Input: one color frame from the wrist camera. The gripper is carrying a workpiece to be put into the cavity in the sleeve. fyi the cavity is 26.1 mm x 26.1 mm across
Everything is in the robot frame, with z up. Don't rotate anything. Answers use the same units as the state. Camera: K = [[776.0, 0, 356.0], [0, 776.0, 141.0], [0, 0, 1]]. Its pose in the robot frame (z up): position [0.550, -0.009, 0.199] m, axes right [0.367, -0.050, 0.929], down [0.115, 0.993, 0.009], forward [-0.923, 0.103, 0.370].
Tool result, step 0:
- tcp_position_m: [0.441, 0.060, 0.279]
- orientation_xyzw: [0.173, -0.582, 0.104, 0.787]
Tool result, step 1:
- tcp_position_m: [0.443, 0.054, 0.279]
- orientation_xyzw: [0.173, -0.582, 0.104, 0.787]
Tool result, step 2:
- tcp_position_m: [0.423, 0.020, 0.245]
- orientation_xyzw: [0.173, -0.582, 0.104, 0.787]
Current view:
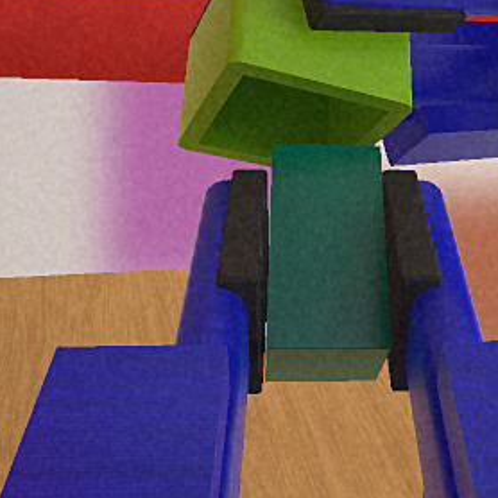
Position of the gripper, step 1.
[0.443, 0.054, 0.279]

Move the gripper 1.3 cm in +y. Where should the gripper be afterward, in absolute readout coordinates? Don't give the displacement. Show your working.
Now at [0.423, 0.020, 0.245]
Move by [0.000, 0.013, 0.000]
x: 0.423 + 0.000 = 0.423
y: 0.020 + 0.013 = 0.033
z: 0.245 + 0.000 = 0.245
=> [0.423, 0.033, 0.245]

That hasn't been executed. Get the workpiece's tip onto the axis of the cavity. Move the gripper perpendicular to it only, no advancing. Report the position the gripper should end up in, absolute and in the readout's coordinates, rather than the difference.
[0.428, 0.015, 0.237]
